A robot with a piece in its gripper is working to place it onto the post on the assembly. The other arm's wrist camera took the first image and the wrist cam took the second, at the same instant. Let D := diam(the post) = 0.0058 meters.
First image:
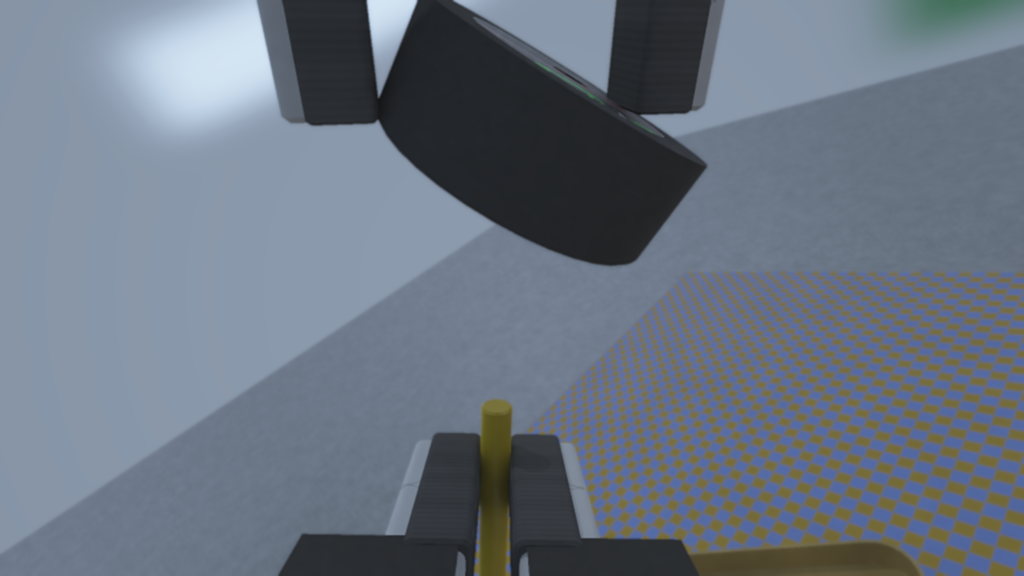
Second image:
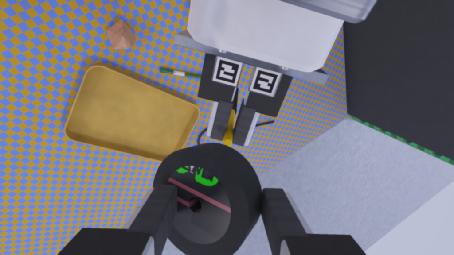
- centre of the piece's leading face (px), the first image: (514, 178)
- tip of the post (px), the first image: (496, 405)
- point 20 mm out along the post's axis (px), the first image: (499, 302)
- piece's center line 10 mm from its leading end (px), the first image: (543, 126)
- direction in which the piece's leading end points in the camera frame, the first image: [-0.48, 0.76, 0.44]
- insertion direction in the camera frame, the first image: [-0.03, 0.96, 0.27]
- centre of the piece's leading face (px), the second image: (215, 190)
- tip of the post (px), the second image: (227, 142)
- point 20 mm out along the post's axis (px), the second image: (225, 159)
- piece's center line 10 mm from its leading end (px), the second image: (205, 197)
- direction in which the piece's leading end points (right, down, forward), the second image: [0.45, -0.07, 0.89]
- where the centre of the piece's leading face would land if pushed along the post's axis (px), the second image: (222, 149)
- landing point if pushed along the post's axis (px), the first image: (507, 390)

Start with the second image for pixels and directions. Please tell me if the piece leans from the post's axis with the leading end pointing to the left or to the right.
right

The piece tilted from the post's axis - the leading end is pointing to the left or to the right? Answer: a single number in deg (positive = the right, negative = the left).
+25

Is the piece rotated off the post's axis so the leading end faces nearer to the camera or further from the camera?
further

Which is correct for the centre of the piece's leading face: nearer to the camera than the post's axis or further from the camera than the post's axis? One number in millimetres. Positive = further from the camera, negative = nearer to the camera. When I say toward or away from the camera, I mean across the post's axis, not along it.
+5.7

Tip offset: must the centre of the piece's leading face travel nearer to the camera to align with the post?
yes
